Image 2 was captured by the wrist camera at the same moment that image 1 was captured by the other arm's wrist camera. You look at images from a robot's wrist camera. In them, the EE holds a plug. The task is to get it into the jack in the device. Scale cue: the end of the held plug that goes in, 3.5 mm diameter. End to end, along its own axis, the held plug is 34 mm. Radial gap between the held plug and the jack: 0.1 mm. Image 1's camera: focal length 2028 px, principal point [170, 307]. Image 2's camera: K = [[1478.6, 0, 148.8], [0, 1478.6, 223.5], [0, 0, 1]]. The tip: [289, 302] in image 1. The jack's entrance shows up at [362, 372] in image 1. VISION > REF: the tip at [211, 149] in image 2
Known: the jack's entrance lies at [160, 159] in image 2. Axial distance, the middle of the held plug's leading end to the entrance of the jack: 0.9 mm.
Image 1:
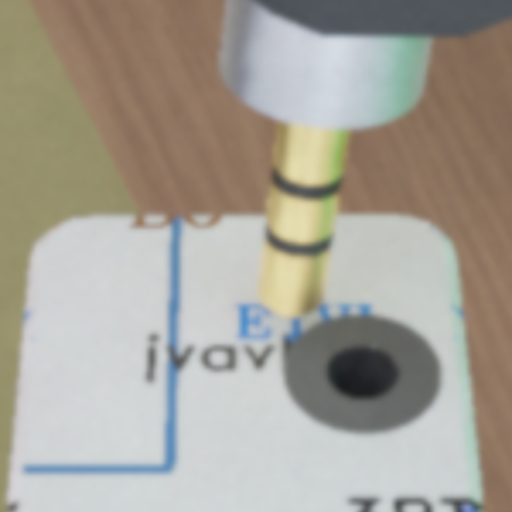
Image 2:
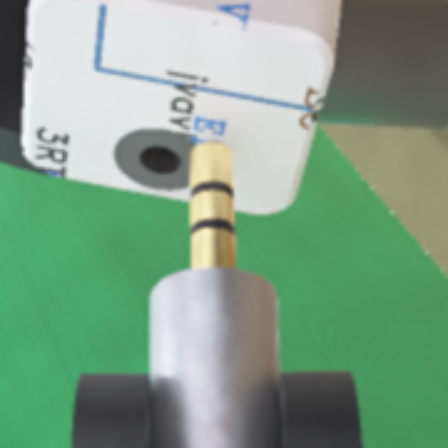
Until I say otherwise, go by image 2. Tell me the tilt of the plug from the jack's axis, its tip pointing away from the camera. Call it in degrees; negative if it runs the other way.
-6
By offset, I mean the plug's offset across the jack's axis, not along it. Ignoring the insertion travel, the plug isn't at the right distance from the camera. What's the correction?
Move it farther from the camera.
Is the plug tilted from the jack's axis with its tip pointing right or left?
Left
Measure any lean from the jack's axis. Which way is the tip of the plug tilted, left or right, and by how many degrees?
Left, 9 degrees
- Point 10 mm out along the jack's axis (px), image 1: [370, 234]
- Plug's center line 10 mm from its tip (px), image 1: [311, 142]
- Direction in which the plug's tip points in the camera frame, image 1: [-0.07, 0.79, 0.61]
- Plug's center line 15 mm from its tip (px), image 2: [213, 309]
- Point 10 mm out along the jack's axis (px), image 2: [140, 252]
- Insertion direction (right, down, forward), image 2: [0.16, -0.78, 0.61]
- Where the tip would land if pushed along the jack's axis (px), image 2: [212, 141]
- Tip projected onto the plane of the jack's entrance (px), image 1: [289, 314]
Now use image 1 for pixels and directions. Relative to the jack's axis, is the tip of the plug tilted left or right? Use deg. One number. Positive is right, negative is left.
-5
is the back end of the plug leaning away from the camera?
yes
